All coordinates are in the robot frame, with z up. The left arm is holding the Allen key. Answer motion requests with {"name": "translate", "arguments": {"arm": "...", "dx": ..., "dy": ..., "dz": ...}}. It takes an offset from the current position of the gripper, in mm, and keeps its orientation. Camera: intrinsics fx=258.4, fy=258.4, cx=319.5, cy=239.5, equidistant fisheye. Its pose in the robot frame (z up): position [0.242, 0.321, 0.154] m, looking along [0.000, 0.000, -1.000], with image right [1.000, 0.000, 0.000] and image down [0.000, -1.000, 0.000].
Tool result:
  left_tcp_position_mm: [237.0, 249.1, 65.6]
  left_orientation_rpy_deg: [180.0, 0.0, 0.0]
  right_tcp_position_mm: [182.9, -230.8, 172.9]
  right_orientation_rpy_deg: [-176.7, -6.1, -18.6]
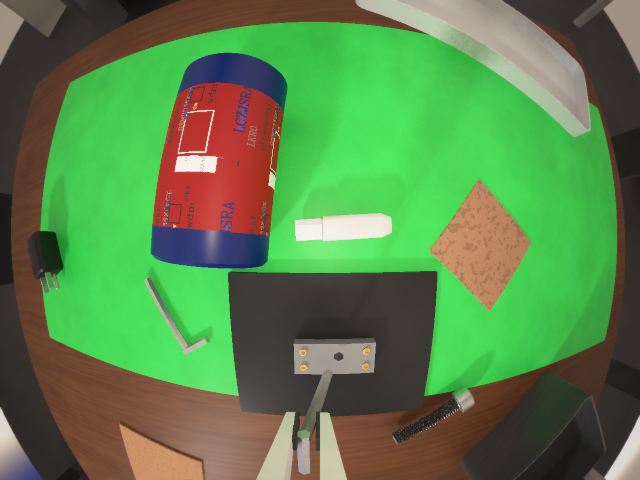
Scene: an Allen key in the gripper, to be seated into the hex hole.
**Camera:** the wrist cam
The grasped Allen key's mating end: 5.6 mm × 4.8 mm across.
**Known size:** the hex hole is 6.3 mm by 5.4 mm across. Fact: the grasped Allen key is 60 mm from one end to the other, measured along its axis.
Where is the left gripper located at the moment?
[237.0, 249.1, 65.6]
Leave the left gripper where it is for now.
{"name": "translate", "arguments": {"arm": "left", "dx": 0.0, "dy": 0.0, "dz": 0.0}}
